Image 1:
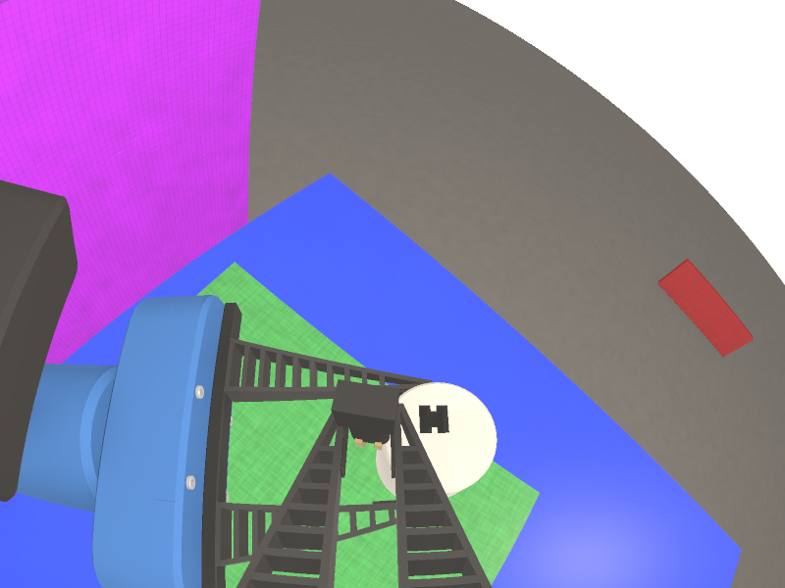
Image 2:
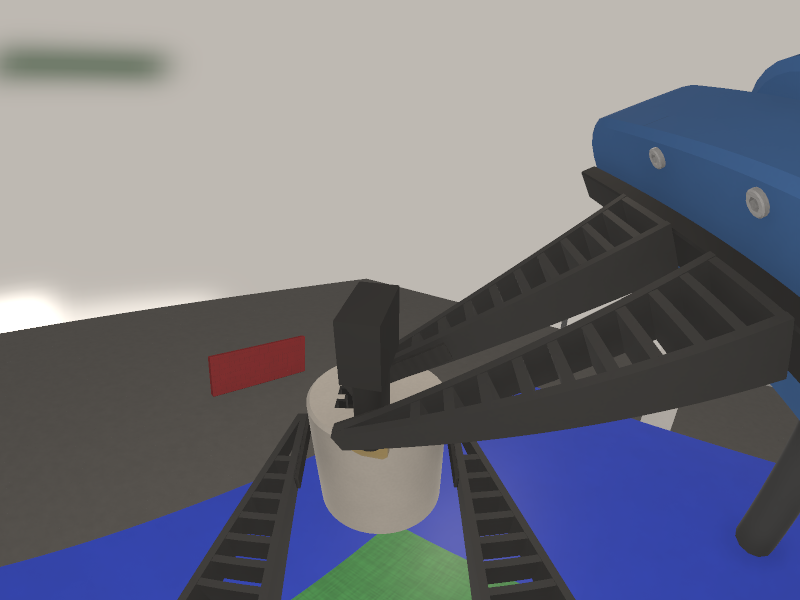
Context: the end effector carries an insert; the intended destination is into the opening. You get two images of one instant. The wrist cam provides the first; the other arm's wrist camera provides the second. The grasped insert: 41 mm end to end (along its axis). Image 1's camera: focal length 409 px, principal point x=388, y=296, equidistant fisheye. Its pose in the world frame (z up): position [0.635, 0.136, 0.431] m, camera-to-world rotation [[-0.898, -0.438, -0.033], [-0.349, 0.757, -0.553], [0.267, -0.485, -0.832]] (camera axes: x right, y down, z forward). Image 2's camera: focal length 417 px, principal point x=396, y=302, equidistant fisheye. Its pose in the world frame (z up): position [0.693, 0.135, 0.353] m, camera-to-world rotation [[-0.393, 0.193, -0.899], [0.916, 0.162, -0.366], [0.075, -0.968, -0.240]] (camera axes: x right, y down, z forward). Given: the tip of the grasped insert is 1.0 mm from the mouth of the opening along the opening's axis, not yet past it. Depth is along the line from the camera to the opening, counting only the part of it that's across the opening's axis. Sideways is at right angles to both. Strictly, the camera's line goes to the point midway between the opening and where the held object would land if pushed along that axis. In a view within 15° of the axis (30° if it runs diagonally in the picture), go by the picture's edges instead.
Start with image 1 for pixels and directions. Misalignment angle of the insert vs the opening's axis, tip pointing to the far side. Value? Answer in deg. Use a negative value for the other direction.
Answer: +2

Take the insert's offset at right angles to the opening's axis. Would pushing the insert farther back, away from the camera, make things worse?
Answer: No

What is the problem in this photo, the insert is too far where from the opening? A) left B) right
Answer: A

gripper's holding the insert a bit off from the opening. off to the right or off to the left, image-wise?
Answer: to the left

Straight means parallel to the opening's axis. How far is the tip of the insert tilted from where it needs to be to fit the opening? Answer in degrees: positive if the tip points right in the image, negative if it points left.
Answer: +4°

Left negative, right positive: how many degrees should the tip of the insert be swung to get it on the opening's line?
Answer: -4°

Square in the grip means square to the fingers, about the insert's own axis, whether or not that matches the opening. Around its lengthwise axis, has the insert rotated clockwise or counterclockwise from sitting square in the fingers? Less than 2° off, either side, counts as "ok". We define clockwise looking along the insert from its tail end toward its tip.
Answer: Clockwise

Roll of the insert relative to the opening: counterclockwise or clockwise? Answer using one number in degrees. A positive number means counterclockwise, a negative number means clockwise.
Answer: -10
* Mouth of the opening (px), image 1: x=433, y=419
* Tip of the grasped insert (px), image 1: x=371, y=438
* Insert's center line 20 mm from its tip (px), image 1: x=368, y=423
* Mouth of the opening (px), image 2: x=355, y=397
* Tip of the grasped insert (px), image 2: x=374, y=449
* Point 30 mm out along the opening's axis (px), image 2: x=348, y=303
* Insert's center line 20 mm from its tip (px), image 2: x=371, y=389
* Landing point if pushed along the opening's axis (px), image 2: x=374, y=452
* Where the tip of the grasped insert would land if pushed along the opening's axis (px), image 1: x=371, y=439
